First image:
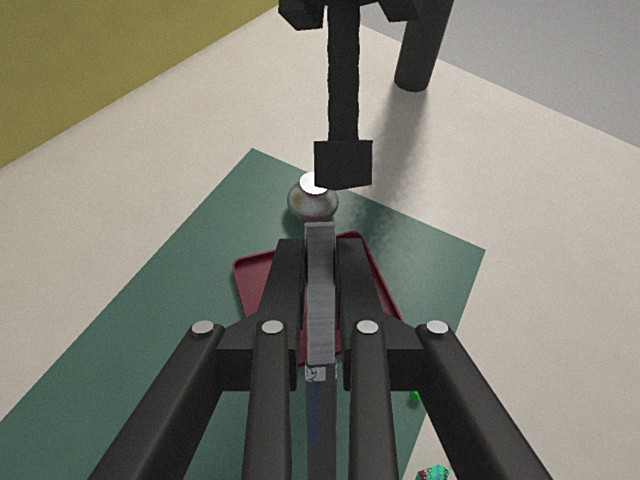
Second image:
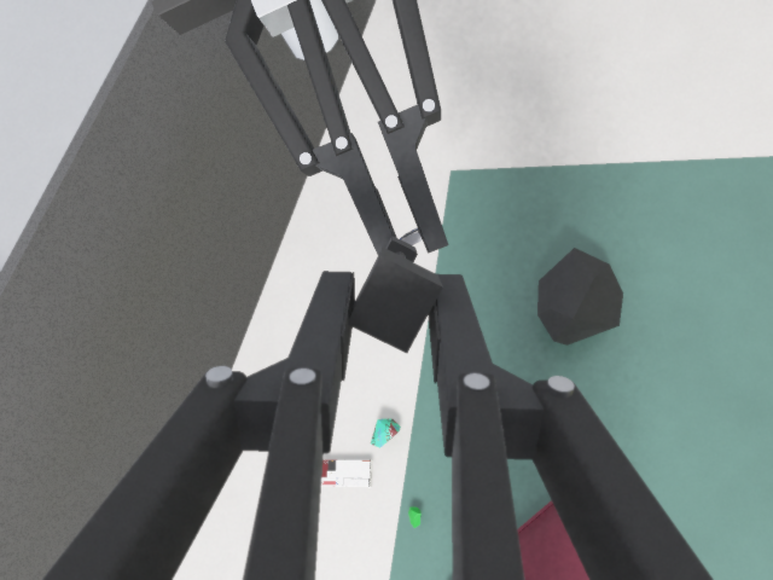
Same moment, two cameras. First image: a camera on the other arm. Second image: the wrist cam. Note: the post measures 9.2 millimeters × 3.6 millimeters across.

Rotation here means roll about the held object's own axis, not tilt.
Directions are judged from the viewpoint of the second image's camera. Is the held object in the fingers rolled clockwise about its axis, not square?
Yes
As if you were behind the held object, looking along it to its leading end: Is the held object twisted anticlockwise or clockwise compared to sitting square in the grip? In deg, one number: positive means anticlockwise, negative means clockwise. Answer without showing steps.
-25
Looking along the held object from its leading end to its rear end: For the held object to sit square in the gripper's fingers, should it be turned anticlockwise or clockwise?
Clockwise
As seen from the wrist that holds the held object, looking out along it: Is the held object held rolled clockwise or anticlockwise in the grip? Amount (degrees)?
Clockwise, 25°
